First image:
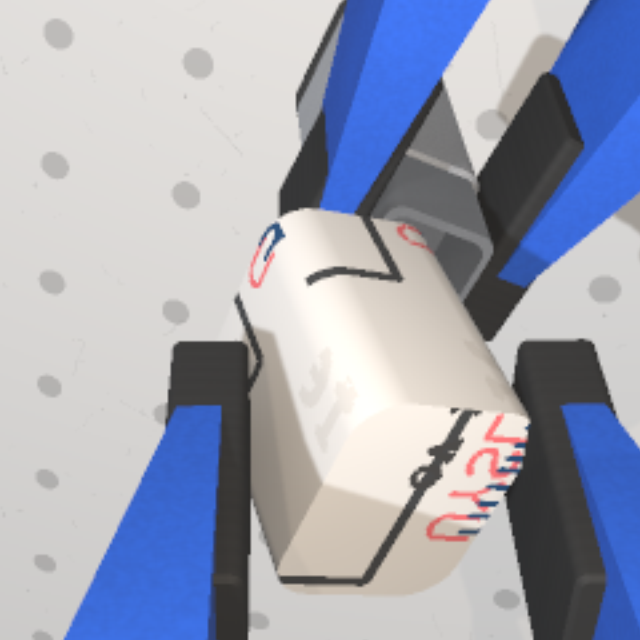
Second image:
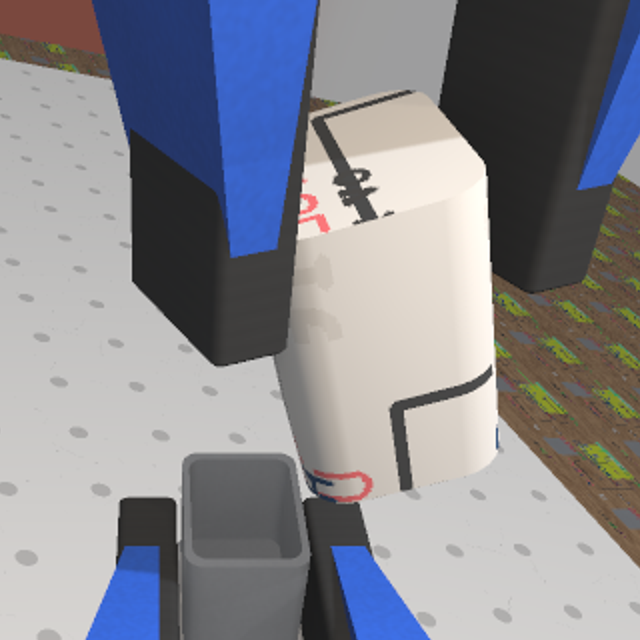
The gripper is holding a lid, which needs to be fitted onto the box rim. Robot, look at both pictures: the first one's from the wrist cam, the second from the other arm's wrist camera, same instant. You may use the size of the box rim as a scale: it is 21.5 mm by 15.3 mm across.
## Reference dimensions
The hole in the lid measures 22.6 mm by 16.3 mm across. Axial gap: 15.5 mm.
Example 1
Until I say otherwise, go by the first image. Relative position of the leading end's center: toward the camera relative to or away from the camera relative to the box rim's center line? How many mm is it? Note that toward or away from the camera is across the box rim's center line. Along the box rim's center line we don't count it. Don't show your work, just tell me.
Toward, 9.6 mm
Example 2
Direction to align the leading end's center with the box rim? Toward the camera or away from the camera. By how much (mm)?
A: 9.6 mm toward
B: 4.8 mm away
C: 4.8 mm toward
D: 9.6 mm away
D
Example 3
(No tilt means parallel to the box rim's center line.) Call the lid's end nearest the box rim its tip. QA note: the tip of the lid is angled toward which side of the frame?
Left
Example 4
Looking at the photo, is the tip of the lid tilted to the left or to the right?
To the left.
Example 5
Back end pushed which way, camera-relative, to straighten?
Toward the camera.
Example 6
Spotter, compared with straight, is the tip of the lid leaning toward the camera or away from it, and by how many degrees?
Toward the camera, 10°
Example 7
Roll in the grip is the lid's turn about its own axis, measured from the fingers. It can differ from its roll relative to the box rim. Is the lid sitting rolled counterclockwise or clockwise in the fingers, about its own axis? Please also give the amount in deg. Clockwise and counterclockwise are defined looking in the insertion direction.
Clockwise, 22°
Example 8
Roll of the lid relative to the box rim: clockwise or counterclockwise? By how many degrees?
Counterclockwise, 4°
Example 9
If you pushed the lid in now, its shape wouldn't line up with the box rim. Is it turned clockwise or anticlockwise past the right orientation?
It's turned anticlockwise past it.
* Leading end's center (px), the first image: (315, 308)
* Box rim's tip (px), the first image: (407, 288)
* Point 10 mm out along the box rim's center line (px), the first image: (417, 332)
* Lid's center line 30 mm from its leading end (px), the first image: (401, 498)
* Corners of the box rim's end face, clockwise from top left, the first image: (393, 201), (499, 242), (421, 368), (319, 333)
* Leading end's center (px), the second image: (381, 416)
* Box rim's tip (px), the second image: (243, 506)
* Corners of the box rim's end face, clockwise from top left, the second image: (181, 452), (293, 452), (312, 567), (185, 567)
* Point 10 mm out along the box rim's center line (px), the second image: (248, 445)
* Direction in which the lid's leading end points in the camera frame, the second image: [0.27, 0.72, 0.64]
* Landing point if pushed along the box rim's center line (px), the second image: (362, 514)
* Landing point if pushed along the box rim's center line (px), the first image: (308, 240)
